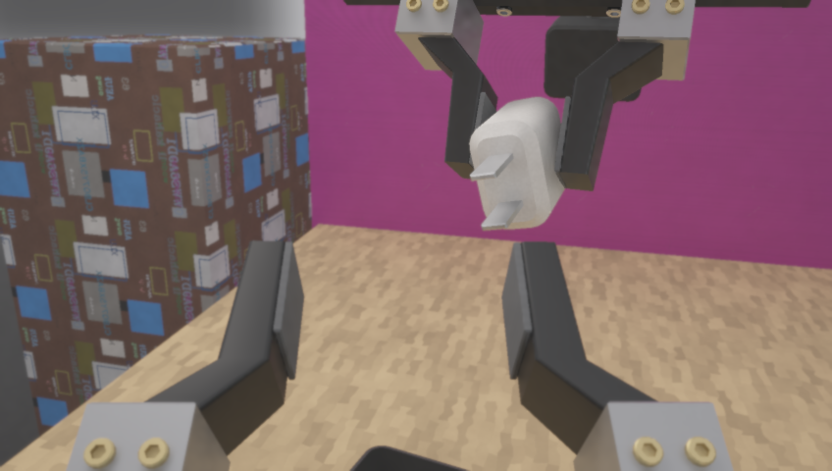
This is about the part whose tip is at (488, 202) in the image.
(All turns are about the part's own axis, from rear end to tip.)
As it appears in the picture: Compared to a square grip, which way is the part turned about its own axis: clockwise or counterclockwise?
Counterclockwise
